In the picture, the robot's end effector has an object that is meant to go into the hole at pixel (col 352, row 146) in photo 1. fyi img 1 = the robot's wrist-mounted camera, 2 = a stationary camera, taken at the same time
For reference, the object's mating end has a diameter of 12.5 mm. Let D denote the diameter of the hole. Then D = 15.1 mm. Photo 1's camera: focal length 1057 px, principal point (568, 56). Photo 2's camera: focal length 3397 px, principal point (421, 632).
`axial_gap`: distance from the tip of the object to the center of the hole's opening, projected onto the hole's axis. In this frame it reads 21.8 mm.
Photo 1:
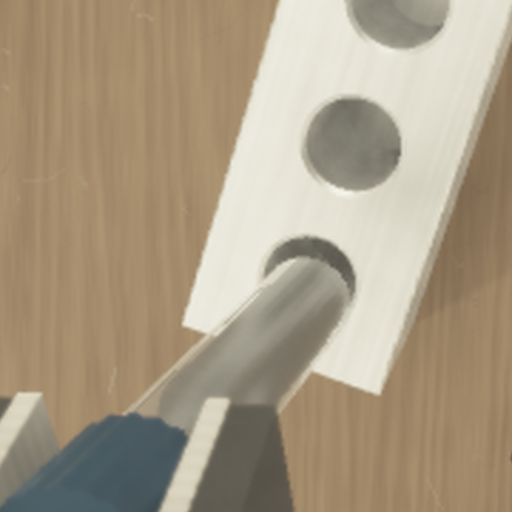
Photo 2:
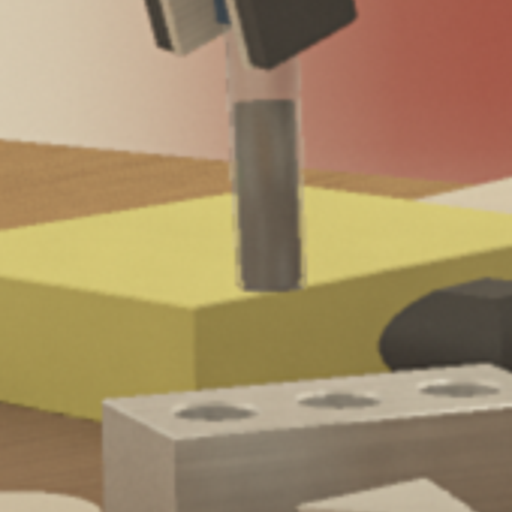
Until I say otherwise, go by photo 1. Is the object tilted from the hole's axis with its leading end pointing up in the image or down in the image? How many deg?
0°

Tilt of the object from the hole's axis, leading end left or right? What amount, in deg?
Right, 3°

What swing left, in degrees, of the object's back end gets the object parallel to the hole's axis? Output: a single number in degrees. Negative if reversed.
-3

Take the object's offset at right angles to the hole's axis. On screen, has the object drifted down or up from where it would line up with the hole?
Down

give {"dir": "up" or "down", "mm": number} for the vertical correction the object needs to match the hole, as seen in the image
{"dir": "up", "mm": 15.7}

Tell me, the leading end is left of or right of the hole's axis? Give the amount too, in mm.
Left, 0.7 mm

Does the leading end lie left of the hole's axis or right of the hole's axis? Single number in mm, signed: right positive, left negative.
-0.7
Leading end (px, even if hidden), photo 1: (310, 298)
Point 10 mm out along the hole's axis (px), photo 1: (334, 164)
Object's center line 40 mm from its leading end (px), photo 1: (169, 455)
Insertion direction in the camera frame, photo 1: [0.06, -0.18, 0.98]
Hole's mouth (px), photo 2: (339, 399)
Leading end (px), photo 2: (271, 288)
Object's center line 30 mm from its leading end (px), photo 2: (264, 114)
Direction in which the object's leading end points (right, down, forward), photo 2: [0.03, 0.97, 0.23]
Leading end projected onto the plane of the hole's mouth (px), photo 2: (272, 411)
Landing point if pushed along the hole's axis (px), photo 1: (351, 243)
